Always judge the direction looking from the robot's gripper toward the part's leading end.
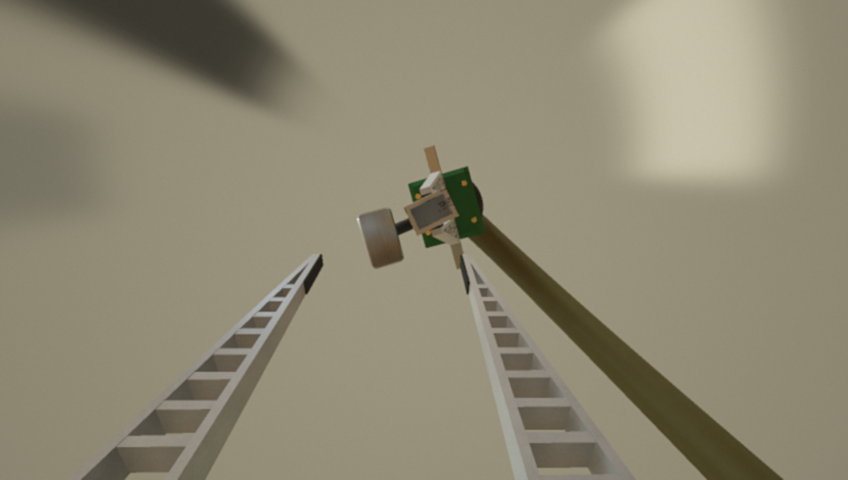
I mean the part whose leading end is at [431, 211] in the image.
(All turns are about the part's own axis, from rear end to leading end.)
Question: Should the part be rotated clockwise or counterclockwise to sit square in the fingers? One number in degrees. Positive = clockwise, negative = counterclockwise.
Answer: -11
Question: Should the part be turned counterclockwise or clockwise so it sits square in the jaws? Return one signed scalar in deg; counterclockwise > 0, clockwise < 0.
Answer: 11
